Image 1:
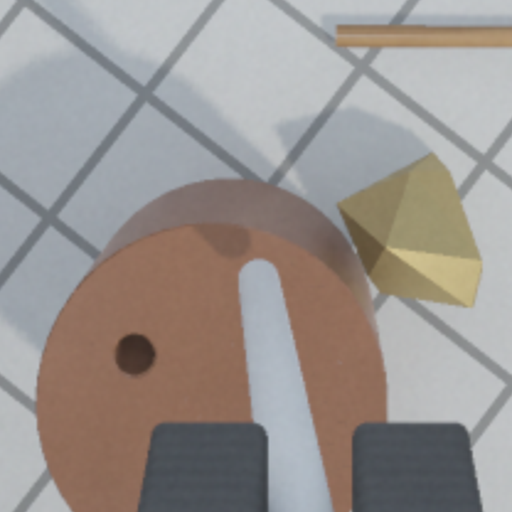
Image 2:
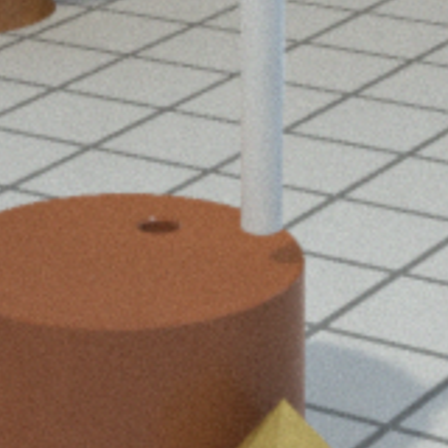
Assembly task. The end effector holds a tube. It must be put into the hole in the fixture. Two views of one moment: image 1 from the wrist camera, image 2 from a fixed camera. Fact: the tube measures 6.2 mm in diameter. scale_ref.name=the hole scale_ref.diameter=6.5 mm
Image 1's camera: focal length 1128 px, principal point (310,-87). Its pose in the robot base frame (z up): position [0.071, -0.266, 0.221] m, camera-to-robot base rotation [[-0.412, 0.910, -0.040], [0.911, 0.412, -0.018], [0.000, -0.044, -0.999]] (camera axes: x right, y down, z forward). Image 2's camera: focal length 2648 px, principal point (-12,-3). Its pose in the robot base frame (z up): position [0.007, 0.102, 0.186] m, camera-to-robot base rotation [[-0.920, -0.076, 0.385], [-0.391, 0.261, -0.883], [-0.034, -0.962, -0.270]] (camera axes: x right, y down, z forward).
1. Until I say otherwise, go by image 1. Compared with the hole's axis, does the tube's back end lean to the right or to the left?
Right
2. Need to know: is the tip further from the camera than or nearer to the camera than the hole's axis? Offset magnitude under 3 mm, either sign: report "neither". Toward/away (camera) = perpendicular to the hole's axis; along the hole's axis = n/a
Nearer
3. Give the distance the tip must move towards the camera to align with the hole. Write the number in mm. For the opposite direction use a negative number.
-19
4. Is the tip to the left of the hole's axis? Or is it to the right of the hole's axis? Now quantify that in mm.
Right, 15 mm
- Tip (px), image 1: (258,280)
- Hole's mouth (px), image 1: (133,355)
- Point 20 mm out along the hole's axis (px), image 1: (111,404)
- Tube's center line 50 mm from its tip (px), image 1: (280,410)
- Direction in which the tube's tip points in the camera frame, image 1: [-0.09, 0.04, 0.99]
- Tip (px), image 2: (262,225)
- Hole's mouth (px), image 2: (159,225)
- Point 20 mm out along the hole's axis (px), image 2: (157,103)
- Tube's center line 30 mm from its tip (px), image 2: (261,39)
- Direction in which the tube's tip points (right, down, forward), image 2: [0.04, 0.93, 0.36]
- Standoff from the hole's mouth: 7 mm
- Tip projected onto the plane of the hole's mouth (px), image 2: (262,268)
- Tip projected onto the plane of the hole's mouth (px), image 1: (260,267)
